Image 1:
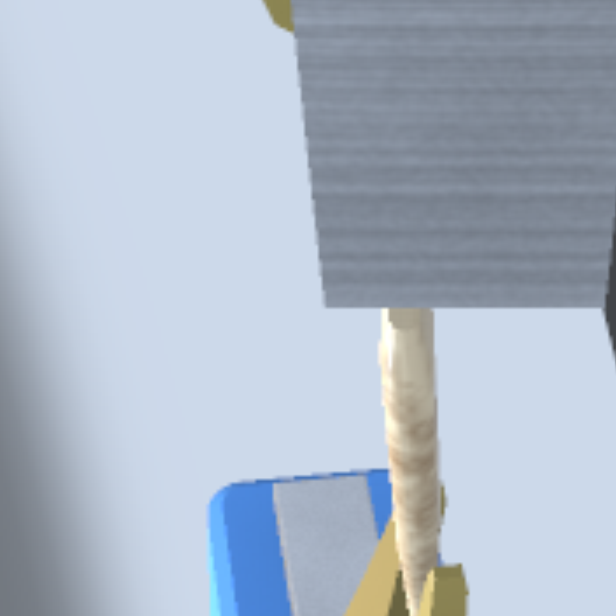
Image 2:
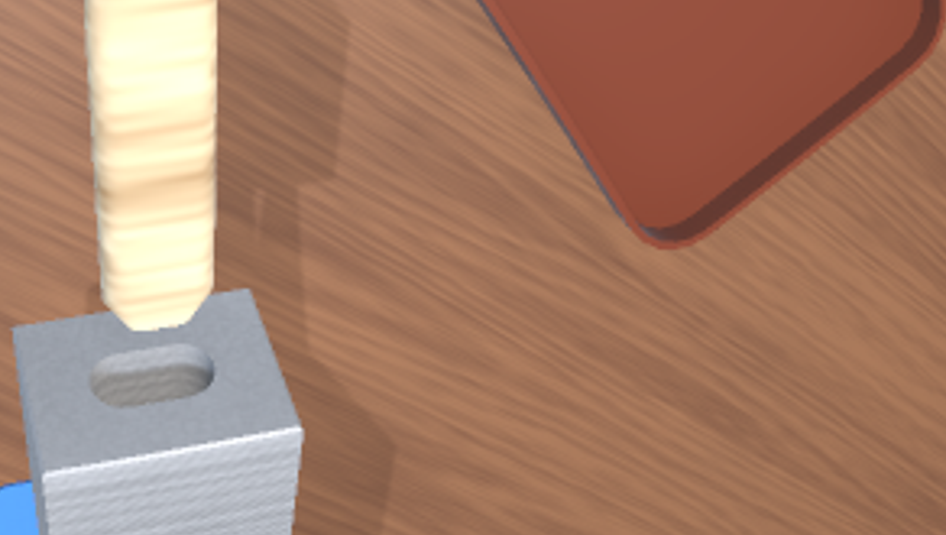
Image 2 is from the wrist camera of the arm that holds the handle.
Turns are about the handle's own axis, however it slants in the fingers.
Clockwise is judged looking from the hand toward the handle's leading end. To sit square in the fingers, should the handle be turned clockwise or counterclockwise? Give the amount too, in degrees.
clockwise, 12°
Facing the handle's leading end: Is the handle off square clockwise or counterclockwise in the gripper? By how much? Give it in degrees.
clockwise, 12°
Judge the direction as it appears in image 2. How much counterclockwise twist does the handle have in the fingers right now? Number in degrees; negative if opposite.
12
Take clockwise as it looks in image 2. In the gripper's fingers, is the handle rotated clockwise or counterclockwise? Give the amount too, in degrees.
counterclockwise, 12°
